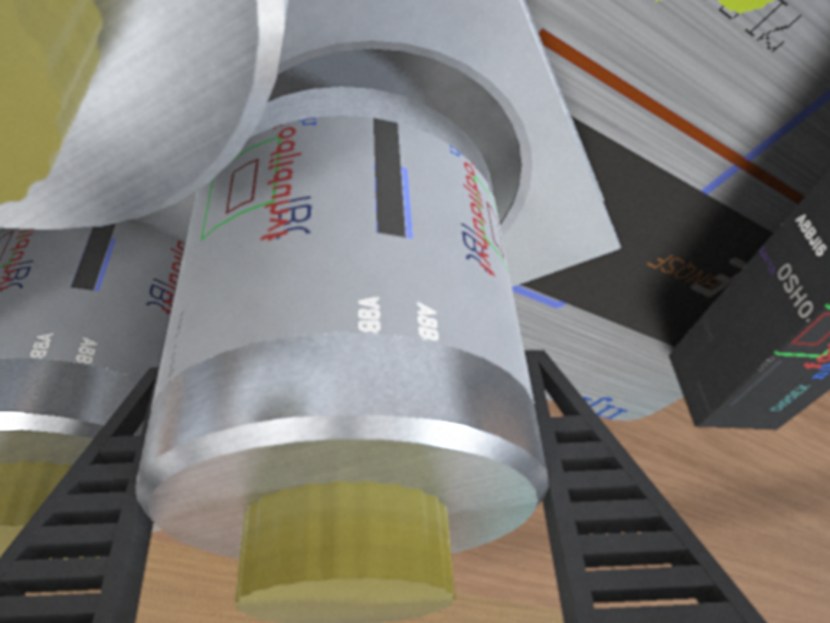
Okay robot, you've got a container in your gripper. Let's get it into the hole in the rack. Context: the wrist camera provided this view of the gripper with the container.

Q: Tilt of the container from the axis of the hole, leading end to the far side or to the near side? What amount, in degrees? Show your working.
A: Leading end at (347,204)
50 mm back along its center line: (347,419)
If it were straight, that would be at (345,414)
The difference has a component of 5.2 px to the far side
At about 2.92 px/mm, that's 5.2 / 2.92 = 1.8 mm
Its back end leans asin(1.8 / 50) = 2° that way, so its leading end points to the near side
So: near side, 2°

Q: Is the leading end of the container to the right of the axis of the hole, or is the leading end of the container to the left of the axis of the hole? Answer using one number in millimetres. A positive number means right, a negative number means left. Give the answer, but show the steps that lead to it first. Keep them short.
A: Leading end at (347,204), hole at (372,189)
Gap along the axis ≈ 2.2 mm
Pushed straight in, it lands at (347,197)
Its miss has a component of 24.9 px left
Scale that way ≈ 4.68 px/mm
Offset = 24.9 / 4.68 = 5.3 mm
So: -5.3

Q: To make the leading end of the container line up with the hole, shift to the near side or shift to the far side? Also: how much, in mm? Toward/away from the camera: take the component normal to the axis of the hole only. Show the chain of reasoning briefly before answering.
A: Leading end at (347,204), hole at (372,189)
Gap along the axis ≈ 2.2 mm
Pushed straight in, it lands at (347,197)
Its miss has a component of 7.8 px to the far side
Scale that way ≈ 3.52 px/mm
Offset = 7.8 / 3.52 = 2.2 mm
So: near side, 2.2 mm
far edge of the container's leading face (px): (350,285)
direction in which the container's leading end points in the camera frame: [-0.04, -0.80, 0.60]
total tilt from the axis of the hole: 2°
